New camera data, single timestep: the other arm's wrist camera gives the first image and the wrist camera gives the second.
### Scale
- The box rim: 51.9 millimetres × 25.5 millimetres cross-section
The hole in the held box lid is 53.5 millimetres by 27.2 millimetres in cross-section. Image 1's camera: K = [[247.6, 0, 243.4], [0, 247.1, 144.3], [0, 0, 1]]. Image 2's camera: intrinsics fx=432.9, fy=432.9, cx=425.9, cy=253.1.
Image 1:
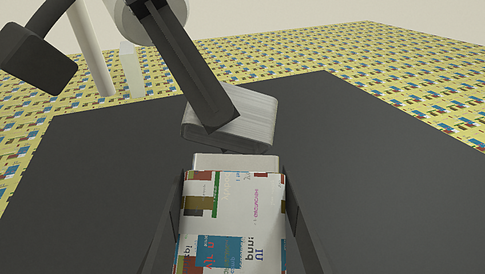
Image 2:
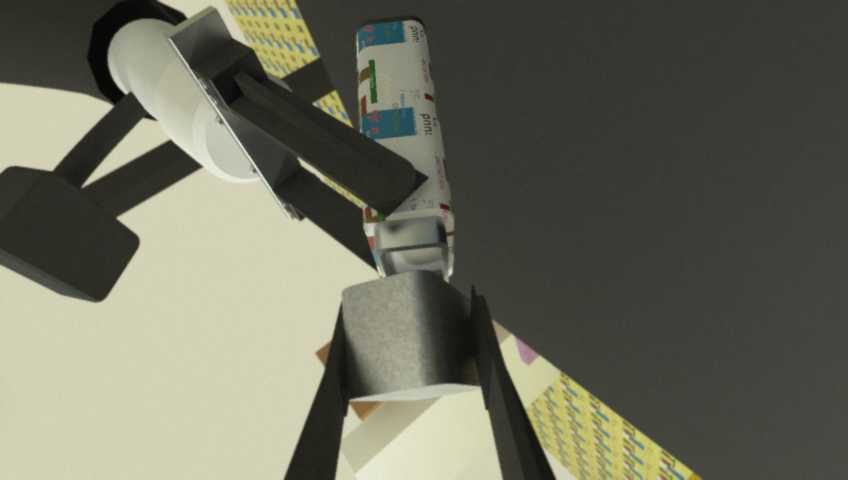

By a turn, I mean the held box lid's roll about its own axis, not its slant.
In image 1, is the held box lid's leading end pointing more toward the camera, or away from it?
toward
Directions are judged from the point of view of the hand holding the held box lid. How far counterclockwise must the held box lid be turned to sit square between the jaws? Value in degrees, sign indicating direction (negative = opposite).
-22
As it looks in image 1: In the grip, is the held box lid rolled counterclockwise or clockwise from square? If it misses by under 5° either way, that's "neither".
clockwise
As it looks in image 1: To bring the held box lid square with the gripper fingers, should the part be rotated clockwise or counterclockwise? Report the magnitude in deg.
22° counterclockwise
